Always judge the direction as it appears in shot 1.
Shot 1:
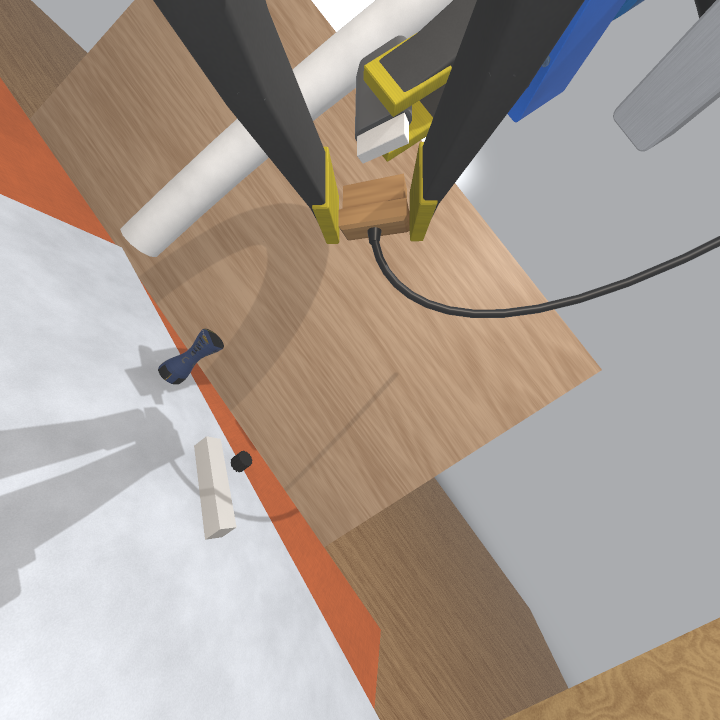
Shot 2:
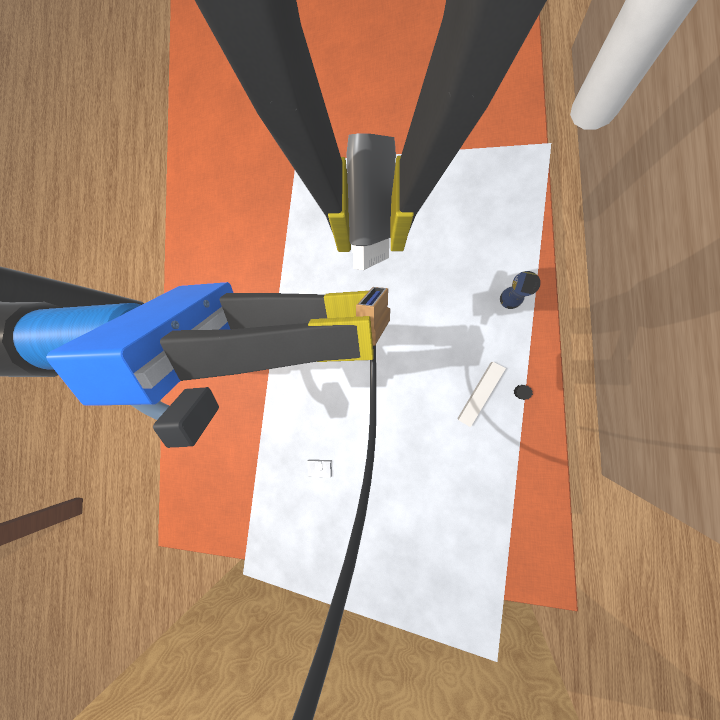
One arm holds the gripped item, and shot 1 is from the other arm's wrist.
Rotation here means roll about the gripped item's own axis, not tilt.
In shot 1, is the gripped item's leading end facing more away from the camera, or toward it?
toward

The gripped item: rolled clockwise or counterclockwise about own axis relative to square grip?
counterclockwise
